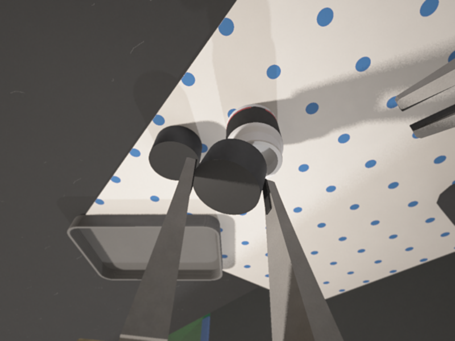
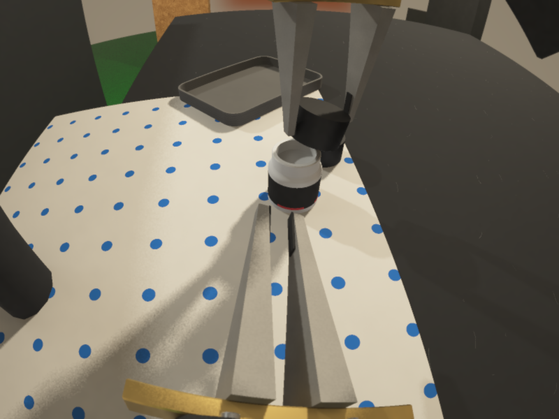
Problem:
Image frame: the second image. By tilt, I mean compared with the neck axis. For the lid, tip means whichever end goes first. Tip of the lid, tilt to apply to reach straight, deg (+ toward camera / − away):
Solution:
-10°
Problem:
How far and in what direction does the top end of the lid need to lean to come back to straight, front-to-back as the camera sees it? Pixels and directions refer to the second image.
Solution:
10° toward the camera
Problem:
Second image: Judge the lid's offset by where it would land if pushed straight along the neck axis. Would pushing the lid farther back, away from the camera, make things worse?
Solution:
Yes
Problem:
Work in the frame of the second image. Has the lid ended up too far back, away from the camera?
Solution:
Yes
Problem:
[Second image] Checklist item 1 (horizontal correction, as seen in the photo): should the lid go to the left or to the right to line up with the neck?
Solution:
Left
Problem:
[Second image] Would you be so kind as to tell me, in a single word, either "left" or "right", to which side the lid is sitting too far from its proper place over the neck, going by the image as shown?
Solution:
right
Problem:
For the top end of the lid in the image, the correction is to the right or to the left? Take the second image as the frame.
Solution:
left
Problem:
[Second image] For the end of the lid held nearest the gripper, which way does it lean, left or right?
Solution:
right
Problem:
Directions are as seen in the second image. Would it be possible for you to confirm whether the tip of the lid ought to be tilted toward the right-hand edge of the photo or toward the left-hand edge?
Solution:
It ought to be tilted toward the right-hand edge.
